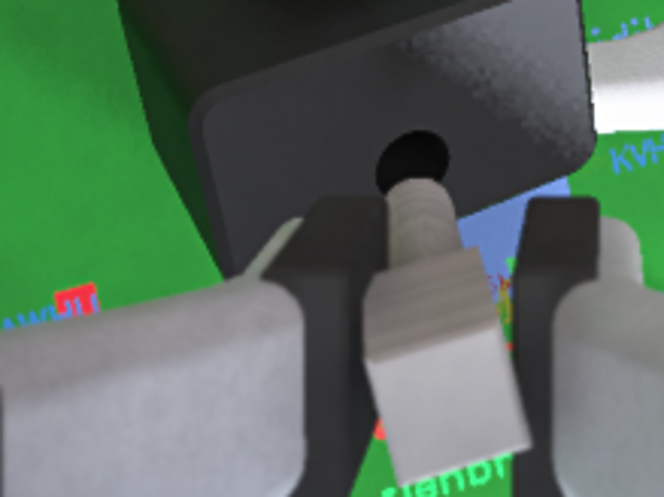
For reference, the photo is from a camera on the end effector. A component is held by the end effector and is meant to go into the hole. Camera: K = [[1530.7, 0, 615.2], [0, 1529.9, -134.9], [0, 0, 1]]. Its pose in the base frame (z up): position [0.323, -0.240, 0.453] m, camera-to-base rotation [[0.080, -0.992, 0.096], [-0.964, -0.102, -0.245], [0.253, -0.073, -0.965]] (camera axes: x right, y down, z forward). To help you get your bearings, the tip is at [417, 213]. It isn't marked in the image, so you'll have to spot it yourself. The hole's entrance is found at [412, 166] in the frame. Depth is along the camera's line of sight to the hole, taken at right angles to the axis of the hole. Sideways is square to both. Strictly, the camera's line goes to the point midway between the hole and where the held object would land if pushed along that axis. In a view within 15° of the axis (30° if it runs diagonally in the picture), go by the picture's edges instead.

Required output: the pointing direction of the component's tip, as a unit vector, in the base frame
[0.11, -0.07, -0.99]
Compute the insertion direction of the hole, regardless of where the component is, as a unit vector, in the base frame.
[0.35, 0.30, -0.89]
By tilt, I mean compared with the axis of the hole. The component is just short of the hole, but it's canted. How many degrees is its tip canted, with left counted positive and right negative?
-7°
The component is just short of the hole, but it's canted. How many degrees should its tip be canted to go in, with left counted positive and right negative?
+7°
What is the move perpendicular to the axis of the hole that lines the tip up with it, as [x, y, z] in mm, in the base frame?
[-0.8, -4.6, -1.9]
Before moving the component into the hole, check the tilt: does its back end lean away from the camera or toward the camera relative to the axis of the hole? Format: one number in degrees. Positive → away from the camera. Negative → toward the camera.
-25
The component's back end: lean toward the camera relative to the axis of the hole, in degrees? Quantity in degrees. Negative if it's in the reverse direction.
25
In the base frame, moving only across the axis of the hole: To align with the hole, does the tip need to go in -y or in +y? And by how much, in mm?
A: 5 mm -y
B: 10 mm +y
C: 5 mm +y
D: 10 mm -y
A
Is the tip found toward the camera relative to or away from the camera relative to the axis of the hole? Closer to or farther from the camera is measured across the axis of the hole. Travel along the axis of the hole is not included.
Toward
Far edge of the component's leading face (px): [437, 241]
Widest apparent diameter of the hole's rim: 82 px
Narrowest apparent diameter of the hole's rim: 63 px
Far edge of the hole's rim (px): [432, 190]
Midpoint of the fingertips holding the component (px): [458, 297]
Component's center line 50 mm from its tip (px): [446, 385]
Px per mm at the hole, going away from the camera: 6.9
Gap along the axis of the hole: 13 mm
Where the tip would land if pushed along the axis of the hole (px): [375, 159]
